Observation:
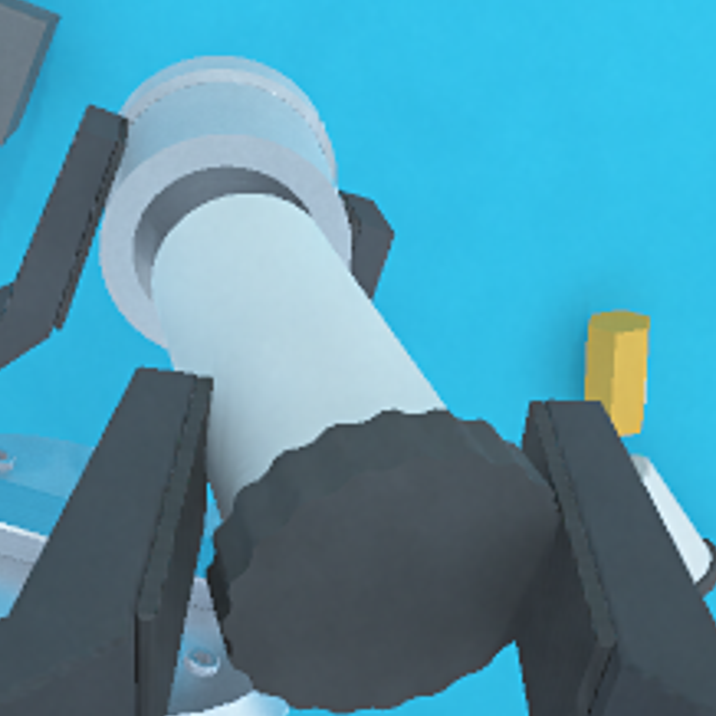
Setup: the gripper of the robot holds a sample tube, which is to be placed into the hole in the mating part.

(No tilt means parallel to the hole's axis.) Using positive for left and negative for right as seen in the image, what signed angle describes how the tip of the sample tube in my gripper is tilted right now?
9.0°

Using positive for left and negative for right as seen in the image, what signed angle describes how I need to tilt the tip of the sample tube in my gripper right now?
-9.0°

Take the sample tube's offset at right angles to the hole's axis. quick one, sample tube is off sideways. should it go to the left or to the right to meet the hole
to the left

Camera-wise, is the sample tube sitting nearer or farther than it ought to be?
nearer

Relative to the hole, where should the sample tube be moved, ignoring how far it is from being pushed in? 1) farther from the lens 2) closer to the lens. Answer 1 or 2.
1

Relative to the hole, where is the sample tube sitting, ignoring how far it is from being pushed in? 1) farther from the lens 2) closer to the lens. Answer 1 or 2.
2
